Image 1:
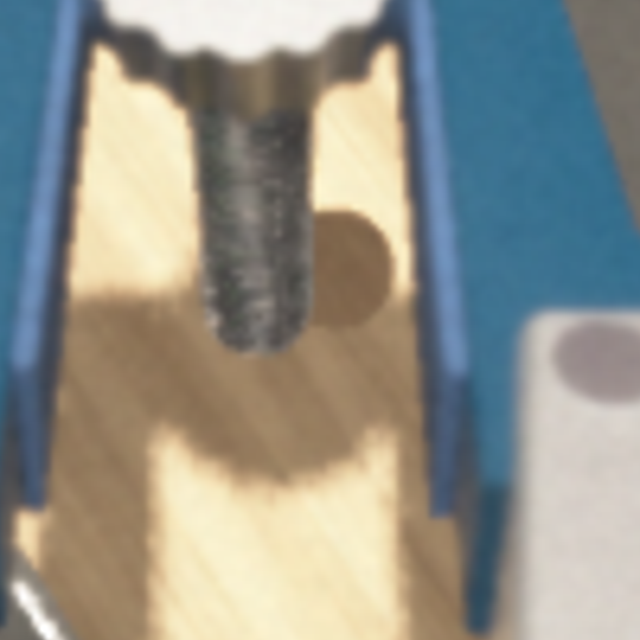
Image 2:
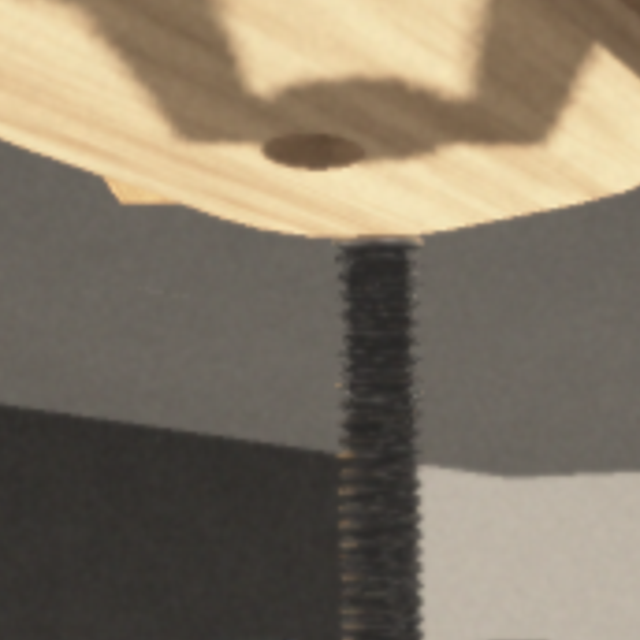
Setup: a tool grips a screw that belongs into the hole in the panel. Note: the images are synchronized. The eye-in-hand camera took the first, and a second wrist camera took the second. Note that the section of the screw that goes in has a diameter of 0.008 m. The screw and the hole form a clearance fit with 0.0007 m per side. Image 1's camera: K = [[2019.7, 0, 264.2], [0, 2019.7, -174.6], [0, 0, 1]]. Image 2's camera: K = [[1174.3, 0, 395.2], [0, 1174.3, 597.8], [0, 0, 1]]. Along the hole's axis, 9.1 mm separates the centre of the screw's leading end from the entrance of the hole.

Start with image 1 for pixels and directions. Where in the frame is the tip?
(257, 307)

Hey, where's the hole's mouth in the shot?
(335, 266)

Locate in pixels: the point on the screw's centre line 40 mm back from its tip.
(248, 26)

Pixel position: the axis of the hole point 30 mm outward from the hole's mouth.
(350, 166)

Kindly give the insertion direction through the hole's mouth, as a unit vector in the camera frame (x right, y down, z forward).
[0.00, 0.41, 0.91]

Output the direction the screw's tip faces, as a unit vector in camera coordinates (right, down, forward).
[0.01, 0.59, 0.81]

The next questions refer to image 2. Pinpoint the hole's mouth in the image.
(313, 152)

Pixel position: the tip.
(377, 238)

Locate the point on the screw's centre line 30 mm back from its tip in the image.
(381, 576)

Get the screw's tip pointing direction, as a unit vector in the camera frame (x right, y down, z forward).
[-0.01, -0.98, -0.22]

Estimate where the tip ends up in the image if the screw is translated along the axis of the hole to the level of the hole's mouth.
(377, 132)

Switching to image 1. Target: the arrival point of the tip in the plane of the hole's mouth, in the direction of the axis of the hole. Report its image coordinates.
(258, 331)

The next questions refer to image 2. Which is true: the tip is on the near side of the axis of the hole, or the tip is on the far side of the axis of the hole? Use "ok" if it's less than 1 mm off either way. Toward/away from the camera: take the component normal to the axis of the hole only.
Near side

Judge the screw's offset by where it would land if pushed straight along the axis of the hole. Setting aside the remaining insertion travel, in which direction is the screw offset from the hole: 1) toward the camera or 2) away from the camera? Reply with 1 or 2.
1

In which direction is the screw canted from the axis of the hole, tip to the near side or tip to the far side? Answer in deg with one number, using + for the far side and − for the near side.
-12

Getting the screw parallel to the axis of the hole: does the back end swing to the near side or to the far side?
Near side

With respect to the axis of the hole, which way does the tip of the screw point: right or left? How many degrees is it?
Left, 1°
